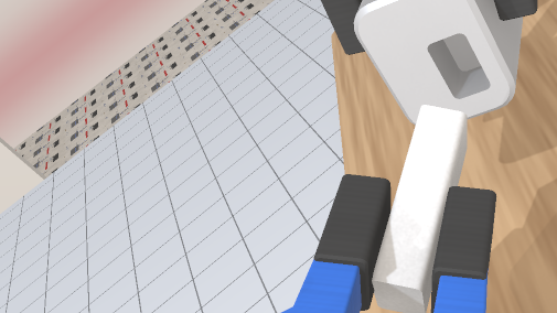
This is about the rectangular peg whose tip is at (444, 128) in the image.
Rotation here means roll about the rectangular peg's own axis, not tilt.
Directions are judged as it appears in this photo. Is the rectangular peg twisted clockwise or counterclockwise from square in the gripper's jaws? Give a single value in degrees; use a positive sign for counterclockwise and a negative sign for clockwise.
0
